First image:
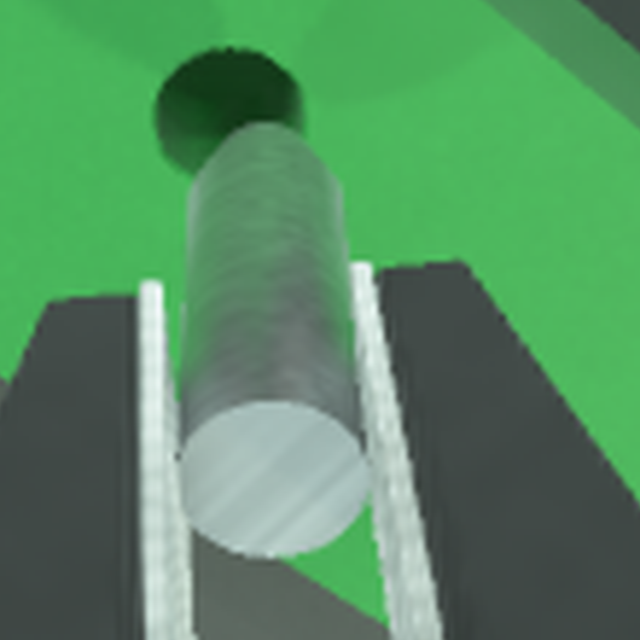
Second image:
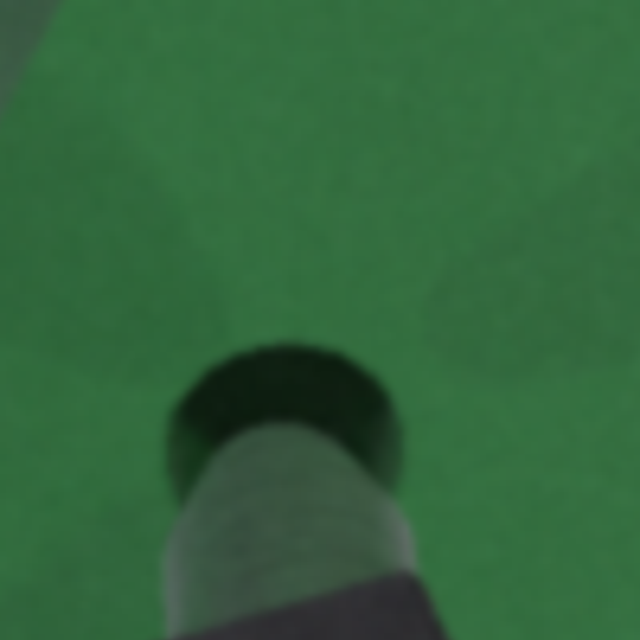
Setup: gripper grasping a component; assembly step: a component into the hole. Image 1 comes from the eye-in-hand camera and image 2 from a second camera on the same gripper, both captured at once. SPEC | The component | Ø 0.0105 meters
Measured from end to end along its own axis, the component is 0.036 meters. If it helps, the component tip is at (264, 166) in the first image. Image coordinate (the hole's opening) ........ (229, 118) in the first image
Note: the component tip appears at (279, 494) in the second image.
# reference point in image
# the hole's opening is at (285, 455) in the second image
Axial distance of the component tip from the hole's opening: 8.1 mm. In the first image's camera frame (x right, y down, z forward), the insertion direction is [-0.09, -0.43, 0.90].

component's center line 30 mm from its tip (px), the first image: (270, 415)
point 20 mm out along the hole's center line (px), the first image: (241, 256)
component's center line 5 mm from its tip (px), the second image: (287, 552)
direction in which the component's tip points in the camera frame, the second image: [-0.11, -0.47, 0.88]
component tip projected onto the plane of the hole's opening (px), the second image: (271, 415)
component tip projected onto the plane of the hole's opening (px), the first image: (258, 115)
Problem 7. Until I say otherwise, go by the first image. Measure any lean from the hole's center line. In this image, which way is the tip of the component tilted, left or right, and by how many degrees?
Right, 2.5 degrees
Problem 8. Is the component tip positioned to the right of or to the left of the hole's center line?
right
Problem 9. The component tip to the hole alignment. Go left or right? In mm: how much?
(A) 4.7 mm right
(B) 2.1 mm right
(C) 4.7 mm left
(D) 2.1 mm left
D
